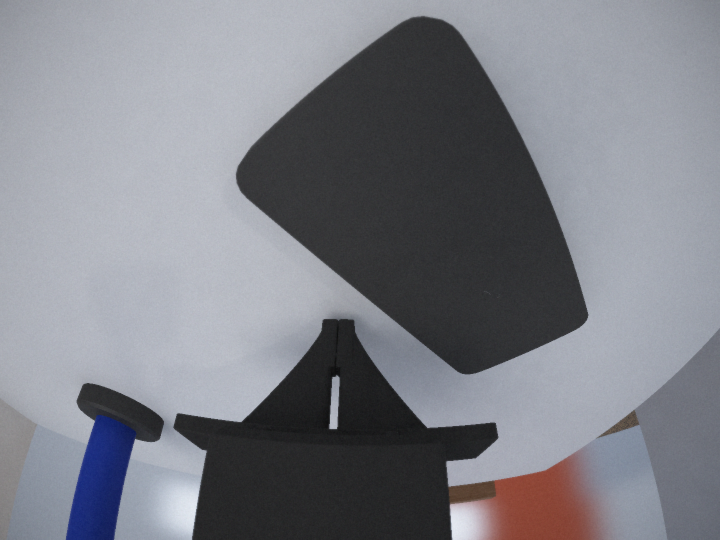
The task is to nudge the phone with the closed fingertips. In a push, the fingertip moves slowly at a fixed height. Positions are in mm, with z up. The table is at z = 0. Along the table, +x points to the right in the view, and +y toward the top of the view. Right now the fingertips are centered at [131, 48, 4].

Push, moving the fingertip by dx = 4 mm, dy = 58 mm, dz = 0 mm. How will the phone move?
It slides, and turns clockwise by about 20° (seen from above).

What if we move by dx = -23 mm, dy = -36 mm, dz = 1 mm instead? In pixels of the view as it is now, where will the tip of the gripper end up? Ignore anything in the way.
[295, 368]

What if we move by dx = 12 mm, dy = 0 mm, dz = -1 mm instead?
[368, 324]

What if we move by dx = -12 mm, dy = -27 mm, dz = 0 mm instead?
[316, 358]
